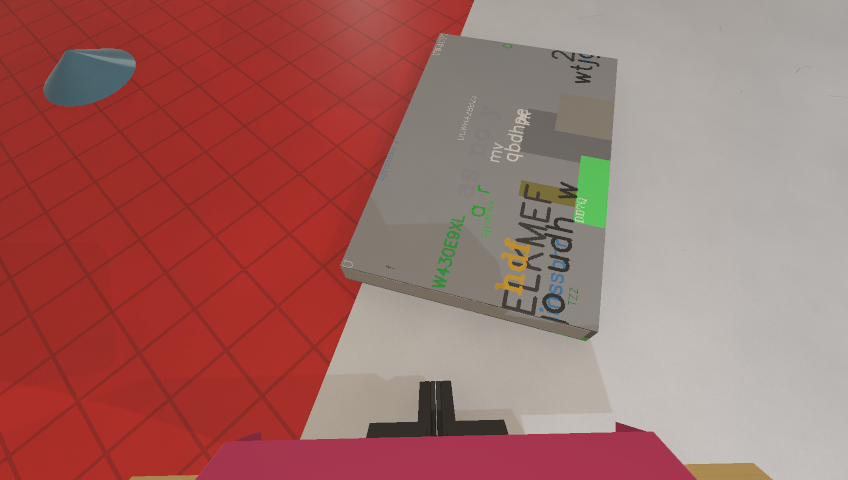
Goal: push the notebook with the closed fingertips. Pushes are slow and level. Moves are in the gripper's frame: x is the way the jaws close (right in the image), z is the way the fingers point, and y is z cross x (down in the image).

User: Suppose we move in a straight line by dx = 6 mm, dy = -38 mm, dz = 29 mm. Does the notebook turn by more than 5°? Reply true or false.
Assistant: false

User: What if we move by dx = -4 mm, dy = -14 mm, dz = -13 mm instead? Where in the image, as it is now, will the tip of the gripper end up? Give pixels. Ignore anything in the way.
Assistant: [421, 383]
